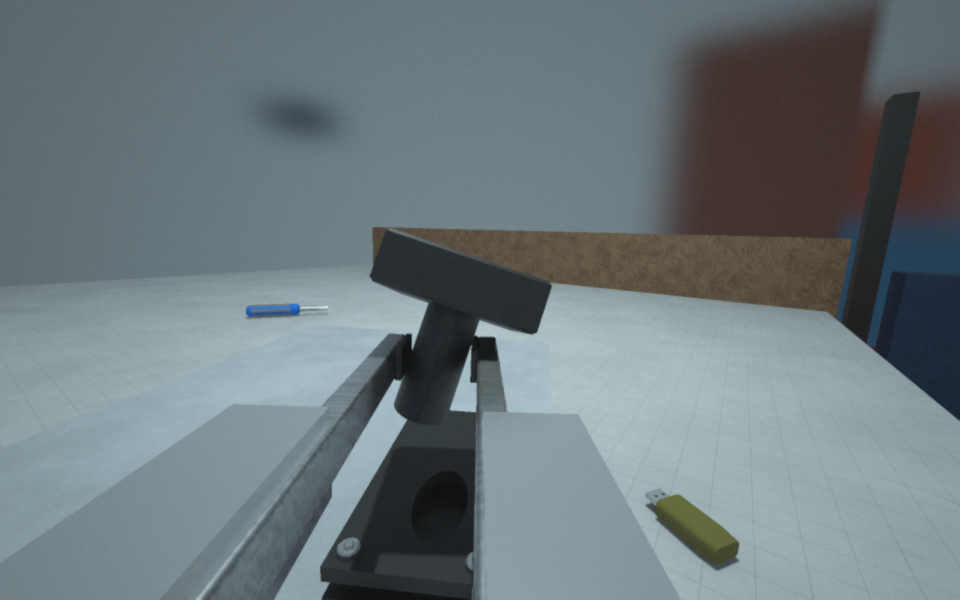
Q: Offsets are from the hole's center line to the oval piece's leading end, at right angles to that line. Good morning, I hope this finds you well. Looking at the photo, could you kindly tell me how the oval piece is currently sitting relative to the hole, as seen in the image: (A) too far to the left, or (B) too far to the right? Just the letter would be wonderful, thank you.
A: A
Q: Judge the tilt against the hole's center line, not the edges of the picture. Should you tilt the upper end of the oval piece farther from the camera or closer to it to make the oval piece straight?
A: closer
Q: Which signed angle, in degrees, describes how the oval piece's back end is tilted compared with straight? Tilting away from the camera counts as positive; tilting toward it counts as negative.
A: +12°
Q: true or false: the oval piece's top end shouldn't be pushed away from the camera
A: true
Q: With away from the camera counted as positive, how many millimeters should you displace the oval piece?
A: -1.2 mm
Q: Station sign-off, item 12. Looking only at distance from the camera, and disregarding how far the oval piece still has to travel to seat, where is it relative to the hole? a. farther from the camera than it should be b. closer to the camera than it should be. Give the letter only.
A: a
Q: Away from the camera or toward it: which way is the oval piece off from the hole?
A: away
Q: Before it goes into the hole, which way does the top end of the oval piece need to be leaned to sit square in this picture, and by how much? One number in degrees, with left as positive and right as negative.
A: 18°
